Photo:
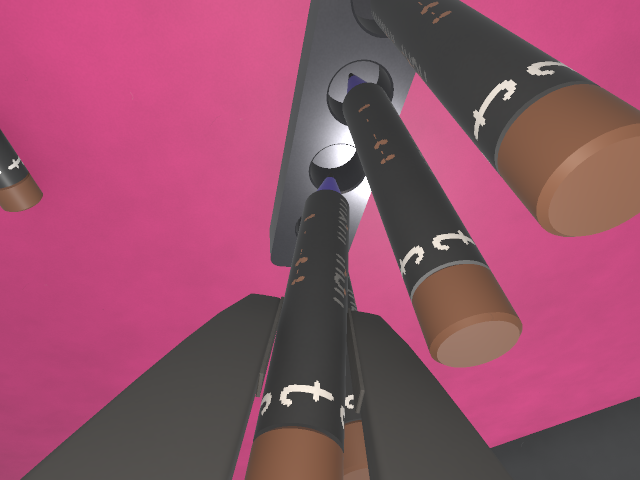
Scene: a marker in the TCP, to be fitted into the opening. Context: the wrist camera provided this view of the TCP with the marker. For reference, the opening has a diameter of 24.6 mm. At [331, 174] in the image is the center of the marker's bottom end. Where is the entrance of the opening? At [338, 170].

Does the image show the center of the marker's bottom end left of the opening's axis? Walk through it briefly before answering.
Leading end at [331, 174], opening at [338, 170]
Gap along the axis ≈ 3.1 mm
Pushed straight in, it lands at [330, 170]
Its miss has a component of 8.0 px left
Scale that way ≈ 2.28 px/mm
Offset = 8.0 / 2.28 = 3.5 mm
So: Yes
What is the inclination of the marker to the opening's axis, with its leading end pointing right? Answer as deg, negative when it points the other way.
+8
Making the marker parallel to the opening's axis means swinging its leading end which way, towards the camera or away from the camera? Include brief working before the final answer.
Leading end at [331, 174]
50 mm back along its center line: [323, 238]
If it were straight, that would be at [350, 255]
The difference has a component of 19.7 px towards the camera
At about 2.14 px/mm, that's 19.7 / 2.14 = 9.2 mm
Its tail end leans asin(9.2 / 50) = 11° that way, so its leading end points away from the camera
So: Towards
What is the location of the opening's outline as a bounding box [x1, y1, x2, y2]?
[310, 145, 365, 193]
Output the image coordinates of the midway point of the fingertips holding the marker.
[314, 310]
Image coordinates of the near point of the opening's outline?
[332, 146]
